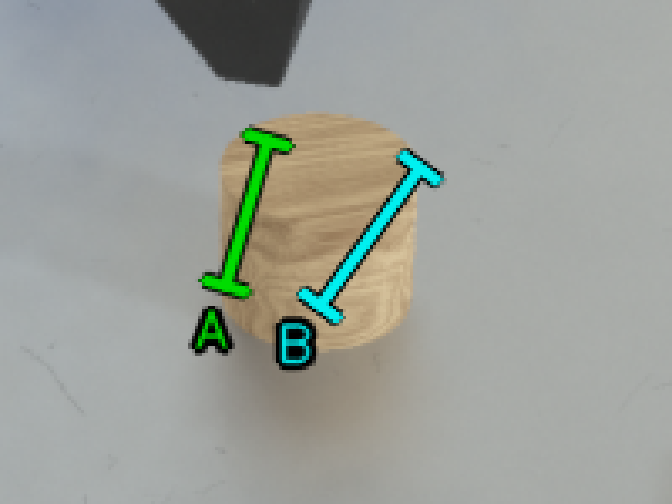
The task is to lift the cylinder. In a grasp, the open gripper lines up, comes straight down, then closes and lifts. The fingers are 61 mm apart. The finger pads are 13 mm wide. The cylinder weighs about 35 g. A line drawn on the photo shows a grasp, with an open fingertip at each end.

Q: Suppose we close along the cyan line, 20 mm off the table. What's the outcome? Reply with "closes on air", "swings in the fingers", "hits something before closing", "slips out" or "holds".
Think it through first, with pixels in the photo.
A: Open fingertips: (320, 305) and (420, 168)
Way in: clear.
The fingers overlap it by 16 mm from their tips.
Width at the pads: 44 mm
Once gripped, the pads press on it about 5° from head-on.
Weight: about 35 g
Center of mass: (317, 230), 13 mm horizontally from the middle of where it's gripped
The pads can hold that.
Answer: holds
